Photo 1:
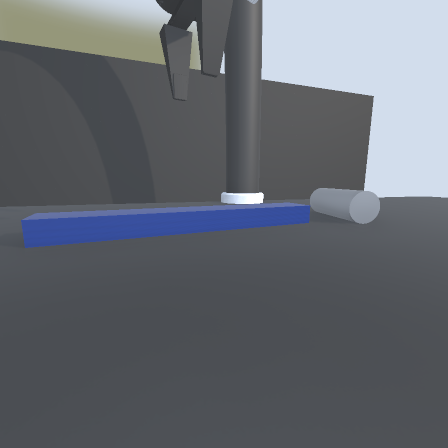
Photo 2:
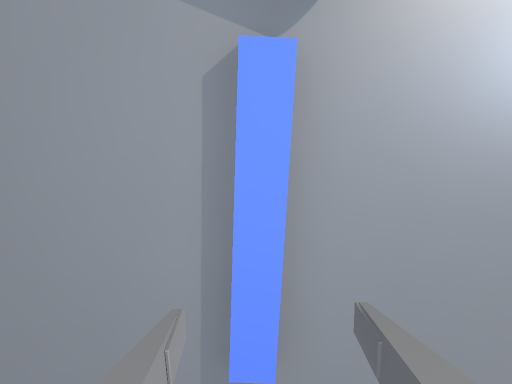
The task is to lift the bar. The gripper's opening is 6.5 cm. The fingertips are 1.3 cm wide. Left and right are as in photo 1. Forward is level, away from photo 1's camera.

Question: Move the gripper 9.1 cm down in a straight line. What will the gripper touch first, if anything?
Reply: Nothing
